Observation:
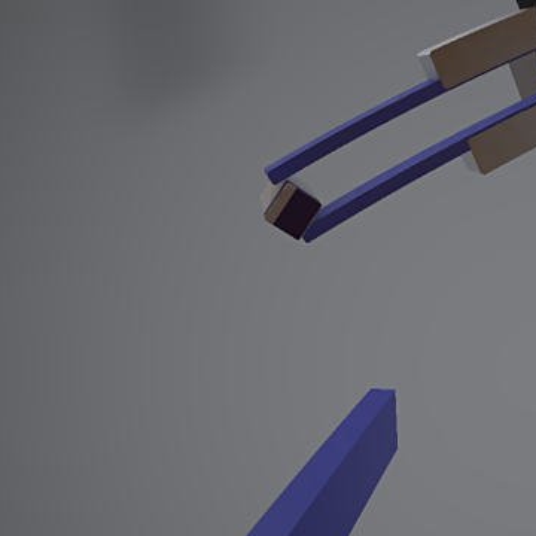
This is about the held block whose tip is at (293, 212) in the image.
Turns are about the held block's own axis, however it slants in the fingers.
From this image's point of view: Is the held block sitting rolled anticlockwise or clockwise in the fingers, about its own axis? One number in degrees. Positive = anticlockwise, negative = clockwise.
27
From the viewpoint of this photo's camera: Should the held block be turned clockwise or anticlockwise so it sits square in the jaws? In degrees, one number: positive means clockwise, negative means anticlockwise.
27
